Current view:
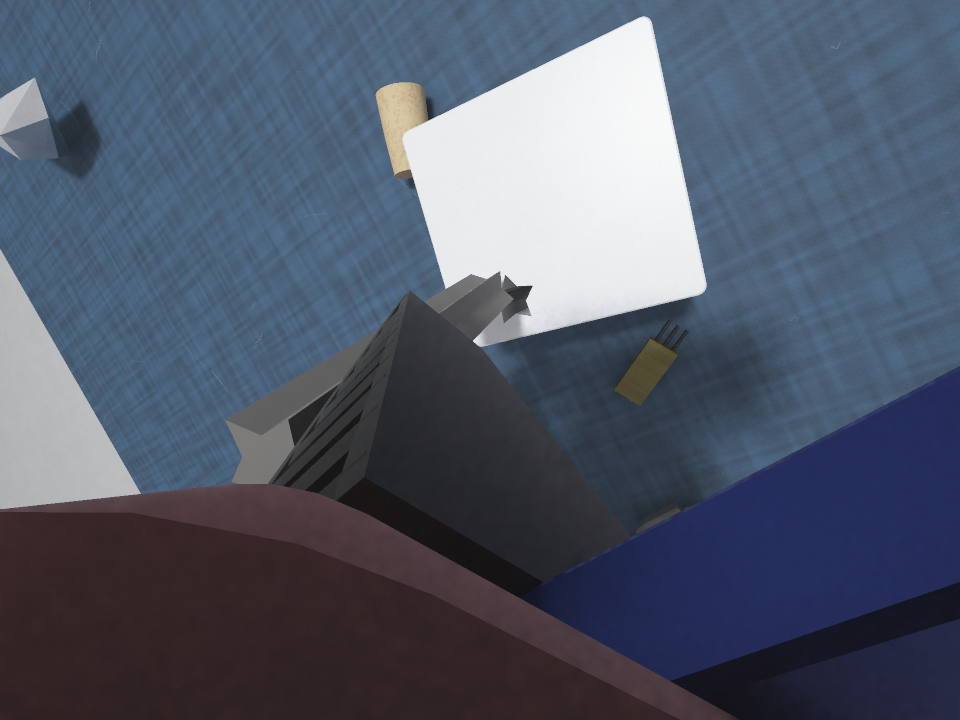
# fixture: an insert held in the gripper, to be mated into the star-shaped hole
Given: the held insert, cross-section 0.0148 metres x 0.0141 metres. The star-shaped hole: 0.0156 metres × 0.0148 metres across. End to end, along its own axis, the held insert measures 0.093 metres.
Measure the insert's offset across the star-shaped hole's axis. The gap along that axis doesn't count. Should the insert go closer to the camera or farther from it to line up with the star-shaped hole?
Closer
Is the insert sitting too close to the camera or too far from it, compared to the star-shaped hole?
Too far
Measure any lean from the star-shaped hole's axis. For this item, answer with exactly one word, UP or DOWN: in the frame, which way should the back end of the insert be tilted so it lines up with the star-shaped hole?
UP
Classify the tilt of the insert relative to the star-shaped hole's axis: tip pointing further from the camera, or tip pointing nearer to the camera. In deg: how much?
Further, 1.2 deg
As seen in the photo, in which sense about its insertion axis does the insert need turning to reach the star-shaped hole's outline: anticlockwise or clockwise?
clockwise
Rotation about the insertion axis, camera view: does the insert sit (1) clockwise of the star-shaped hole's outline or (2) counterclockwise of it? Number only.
2
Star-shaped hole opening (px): (512, 299)
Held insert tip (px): (488, 293)
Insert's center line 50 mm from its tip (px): (421, 347)
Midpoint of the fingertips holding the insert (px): (409, 357)
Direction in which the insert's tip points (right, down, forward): [0.29, -0.36, 0.89]
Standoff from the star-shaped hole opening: 0.82 cm
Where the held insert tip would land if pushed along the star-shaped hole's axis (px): (497, 290)
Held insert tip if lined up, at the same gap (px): (504, 302)
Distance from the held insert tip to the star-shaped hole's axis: 0.55 cm
